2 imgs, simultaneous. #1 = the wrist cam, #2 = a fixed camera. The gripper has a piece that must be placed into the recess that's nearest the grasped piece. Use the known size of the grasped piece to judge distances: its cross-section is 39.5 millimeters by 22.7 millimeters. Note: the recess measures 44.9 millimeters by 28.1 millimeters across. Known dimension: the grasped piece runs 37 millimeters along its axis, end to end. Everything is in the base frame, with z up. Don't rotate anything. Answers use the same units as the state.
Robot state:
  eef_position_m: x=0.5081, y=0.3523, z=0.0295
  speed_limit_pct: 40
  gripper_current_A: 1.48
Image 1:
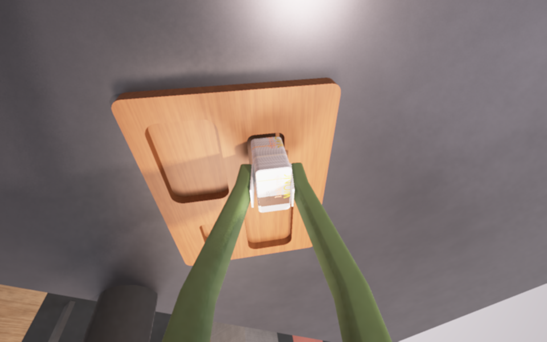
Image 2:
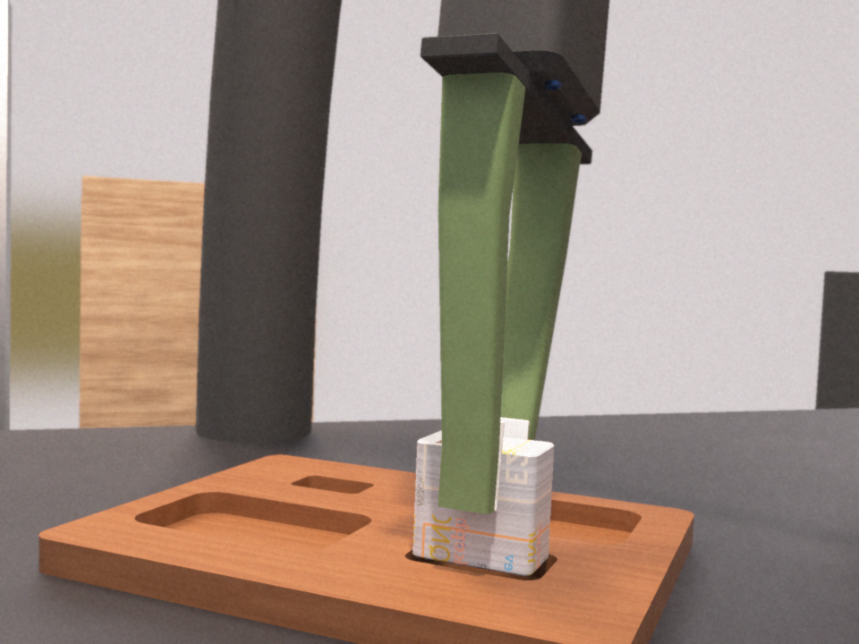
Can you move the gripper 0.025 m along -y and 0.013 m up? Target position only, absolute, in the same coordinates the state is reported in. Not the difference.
x=0.5081, y=0.3273, z=0.0425
